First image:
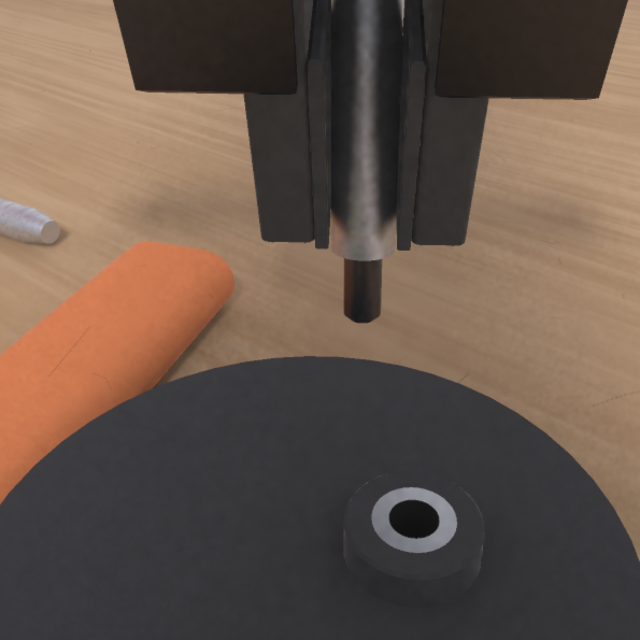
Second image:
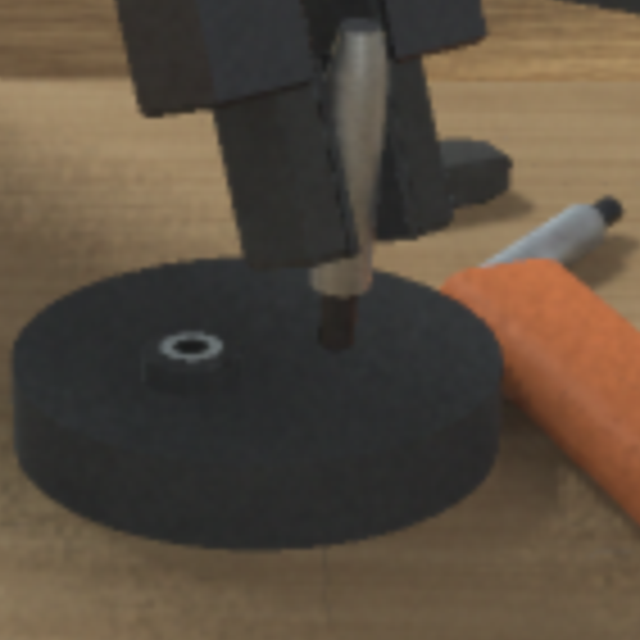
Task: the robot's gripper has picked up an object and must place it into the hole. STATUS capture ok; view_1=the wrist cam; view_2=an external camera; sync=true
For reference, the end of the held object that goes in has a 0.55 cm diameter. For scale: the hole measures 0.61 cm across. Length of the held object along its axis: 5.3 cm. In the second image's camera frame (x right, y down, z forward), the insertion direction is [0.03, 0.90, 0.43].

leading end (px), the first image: (362, 317)
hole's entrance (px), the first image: (414, 518)
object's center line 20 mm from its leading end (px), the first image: (364, 187)
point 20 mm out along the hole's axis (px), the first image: (423, 382)
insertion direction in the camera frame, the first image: [-0.01, 0.89, 0.46]
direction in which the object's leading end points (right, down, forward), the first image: [-0.01, 0.93, 0.38]
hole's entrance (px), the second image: (191, 346)
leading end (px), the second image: (335, 345)
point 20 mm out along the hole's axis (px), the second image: (190, 232)
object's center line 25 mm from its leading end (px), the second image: (347, 199)
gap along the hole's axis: 10 mm
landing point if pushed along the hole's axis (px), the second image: (334, 401)
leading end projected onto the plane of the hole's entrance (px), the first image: (361, 370)
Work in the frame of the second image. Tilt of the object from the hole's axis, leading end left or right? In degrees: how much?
3 degrees left
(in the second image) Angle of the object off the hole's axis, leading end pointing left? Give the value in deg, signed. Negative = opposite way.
3
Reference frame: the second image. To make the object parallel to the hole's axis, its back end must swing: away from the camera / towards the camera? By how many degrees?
4 degrees away
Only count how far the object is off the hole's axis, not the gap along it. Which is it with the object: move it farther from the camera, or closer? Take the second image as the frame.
Move it farther from the camera, 20 mm.
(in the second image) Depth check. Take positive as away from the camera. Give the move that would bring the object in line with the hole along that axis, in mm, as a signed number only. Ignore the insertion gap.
+20
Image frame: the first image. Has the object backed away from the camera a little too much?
Yes
